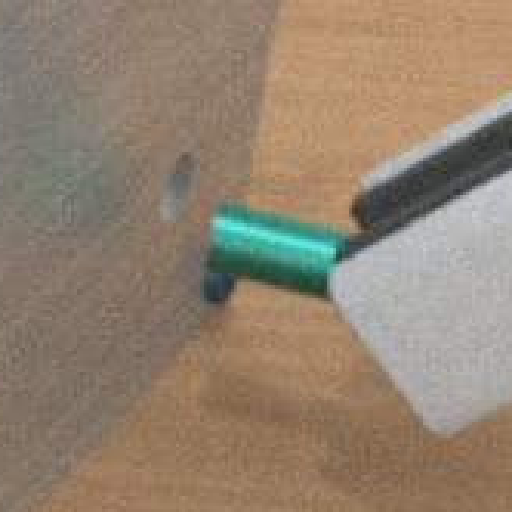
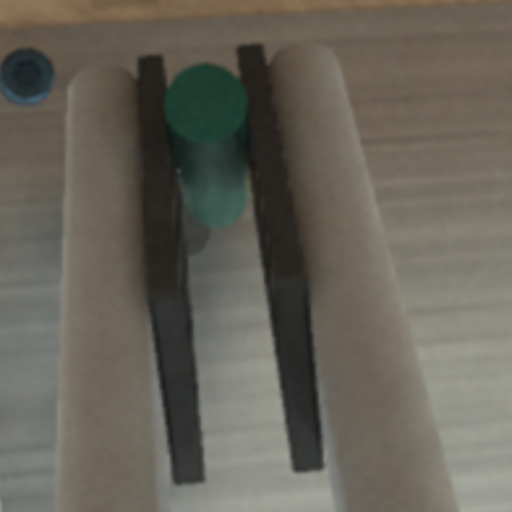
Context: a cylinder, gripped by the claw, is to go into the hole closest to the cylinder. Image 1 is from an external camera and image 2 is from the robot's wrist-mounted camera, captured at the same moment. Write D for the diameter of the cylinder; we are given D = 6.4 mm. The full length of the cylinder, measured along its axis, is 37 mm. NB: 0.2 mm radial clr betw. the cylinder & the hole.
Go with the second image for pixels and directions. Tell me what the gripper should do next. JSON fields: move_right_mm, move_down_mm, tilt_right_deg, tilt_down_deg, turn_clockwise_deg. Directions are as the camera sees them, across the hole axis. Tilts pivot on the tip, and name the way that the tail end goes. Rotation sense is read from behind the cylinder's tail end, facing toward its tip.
{"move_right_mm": -2.7, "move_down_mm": 2.0, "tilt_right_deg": 12, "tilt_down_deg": 0, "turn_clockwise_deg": 0}
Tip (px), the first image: (214, 235)
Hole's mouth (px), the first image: (177, 187)
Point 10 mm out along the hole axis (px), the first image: (280, 222)
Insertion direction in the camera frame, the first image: [-0.86, -0.30, 0.40]
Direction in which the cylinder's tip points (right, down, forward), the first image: [-0.95, -0.24, 0.22]
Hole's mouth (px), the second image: (181, 223)
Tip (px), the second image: (216, 194)
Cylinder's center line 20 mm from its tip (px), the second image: (211, 151)
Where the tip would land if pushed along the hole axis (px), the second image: (207, 204)
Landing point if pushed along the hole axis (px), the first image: (161, 217)

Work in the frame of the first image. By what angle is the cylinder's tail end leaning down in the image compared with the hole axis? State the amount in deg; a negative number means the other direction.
-5

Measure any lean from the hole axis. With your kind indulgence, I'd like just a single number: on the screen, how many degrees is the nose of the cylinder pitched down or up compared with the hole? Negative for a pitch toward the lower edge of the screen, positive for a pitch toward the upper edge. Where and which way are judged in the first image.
-5°
